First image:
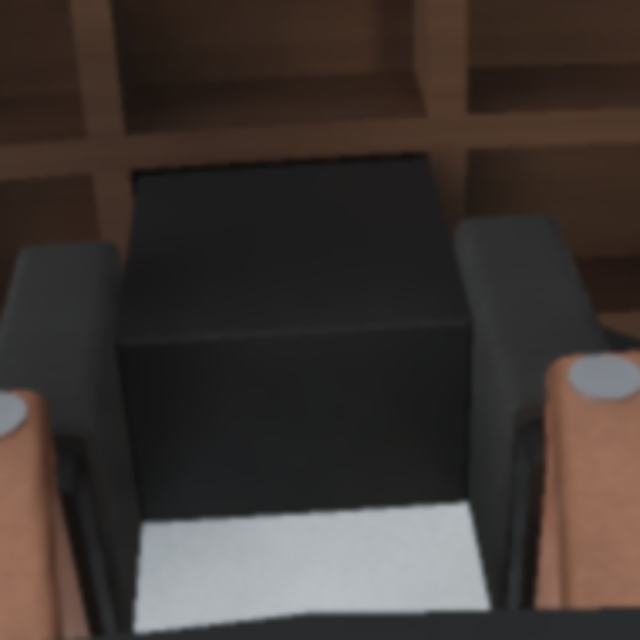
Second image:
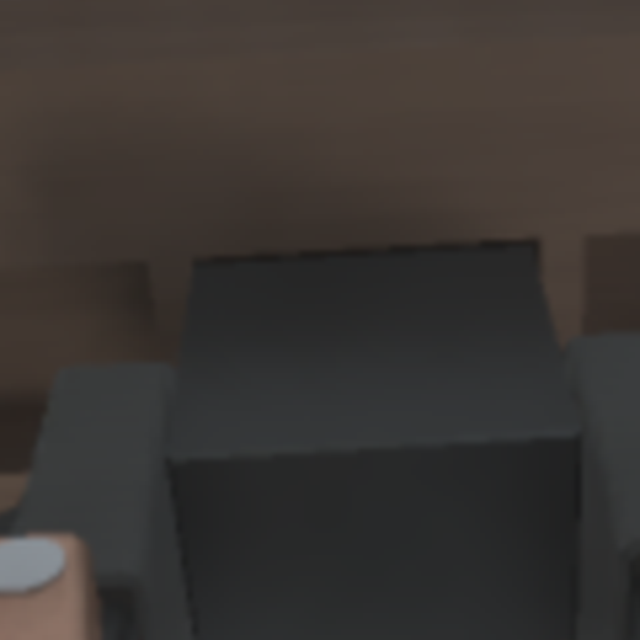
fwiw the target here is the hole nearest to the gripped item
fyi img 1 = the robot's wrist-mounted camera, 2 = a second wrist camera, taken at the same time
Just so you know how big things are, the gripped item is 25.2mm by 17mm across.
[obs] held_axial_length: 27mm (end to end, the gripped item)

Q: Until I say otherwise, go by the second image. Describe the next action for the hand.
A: It's lined up and straight, so guide it straight in.
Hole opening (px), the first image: (284, 249)
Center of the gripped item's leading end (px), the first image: (288, 250)
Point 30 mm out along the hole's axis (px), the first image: (296, 455)
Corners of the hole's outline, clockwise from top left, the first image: (129, 169), (429, 150), (429, 324), (150, 341)
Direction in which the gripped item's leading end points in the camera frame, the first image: [-0.05, -0.57, 0.82]
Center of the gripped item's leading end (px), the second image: (368, 354)
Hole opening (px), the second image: (373, 354)
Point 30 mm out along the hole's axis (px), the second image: (389, 589)
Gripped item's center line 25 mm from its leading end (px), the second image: (380, 542)
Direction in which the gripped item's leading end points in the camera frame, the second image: [-0.05, -0.57, 0.82]
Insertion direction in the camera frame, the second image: [-0.05, -0.57, 0.82]
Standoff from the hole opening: 0.2 mm
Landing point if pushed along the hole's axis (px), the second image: (368, 353)
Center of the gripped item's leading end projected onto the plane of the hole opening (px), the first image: (288, 249)

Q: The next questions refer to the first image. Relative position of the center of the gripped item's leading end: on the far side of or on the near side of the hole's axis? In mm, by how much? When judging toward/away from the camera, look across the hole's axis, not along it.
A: Far side, 0.1 mm
